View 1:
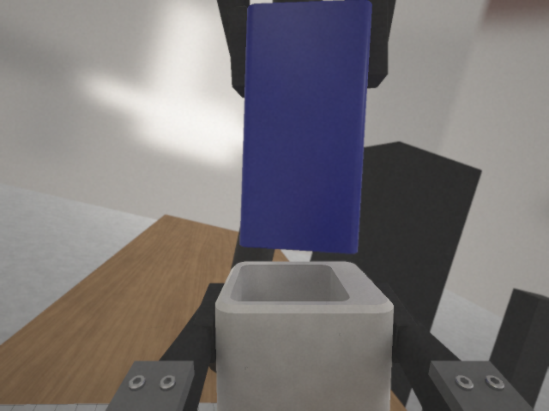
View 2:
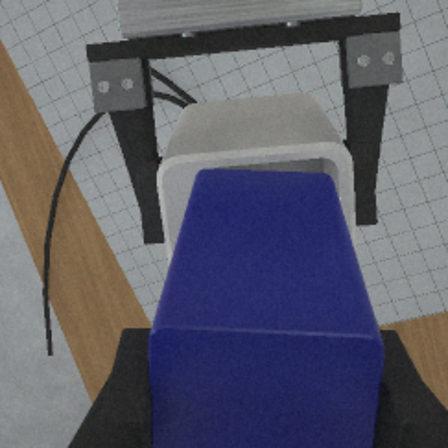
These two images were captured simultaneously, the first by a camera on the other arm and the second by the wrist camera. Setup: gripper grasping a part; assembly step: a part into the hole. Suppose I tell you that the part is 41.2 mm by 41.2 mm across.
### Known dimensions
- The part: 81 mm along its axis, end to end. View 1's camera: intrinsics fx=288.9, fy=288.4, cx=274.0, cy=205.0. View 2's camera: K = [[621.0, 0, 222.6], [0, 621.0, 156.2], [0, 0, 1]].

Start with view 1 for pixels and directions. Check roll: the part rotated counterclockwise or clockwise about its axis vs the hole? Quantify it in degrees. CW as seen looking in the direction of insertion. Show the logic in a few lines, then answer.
Across its leading end, its midline runs from (250, 237) to (349, 243)
Matched to the hole, that would run from (249, 238) to (348, 241)
So it's rolled about 7° clockwise
Final answer: 7° clockwise
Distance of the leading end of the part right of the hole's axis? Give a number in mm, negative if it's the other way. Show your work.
Leading end at (299, 239), hole at (287, 279)
Gap along the axis ≈ 19.0 mm
Pushed straight in, it lands at (298, 284)
Its miss has a component of 11.0 px right
Scale that way ≈ 2.35 px/mm
Offset = 11.0 / 2.35 = 4.7 mm
Final answer: 4.7
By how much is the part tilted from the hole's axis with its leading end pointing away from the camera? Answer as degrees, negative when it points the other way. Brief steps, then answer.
If it were straight, the part would be seen about 78° from end-on
It's seen about 80° from end-on
Its tail end leans 80 - 78 = 2° away from the camera, so its leading end points towards the camera
Final answer: -2
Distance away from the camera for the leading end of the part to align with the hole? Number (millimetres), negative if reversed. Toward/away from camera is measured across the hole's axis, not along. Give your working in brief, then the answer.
View 1: leading end at (299, 239), hole at (287, 279)
View 2: leading end at (262, 233), hole at (274, 225)
Let g be the gap along the axis, d the offset away from view 1's camera, and s the offset to the right in view 1
s ≈ 4.7 mm
In view 1 it looks 15.9 mm out along the axis: 0.94 g + 0.34 d - 0.01 s = 15.9
In view 2 it looks 1.7 mm out along the axis: 0.4 g + 0.91 d - 0.1 s = 1.7
Solving: g = 19.1 mm, d = -6.0 mm
Final answer: 6.0
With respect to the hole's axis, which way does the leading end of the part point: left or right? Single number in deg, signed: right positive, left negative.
-2
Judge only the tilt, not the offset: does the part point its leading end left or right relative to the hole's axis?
Left
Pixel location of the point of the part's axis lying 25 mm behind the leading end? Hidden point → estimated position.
(301, 178)
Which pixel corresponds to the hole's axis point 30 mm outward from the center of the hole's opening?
(288, 211)
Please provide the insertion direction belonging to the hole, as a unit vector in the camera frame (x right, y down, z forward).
[0.00, 1.00, 0.09]
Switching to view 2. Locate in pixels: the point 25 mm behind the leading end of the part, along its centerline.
(262, 273)
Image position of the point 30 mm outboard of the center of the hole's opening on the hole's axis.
(279, 266)
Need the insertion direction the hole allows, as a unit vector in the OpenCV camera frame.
[0.02, -0.29, 0.96]
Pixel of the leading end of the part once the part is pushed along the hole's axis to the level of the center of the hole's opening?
(259, 210)
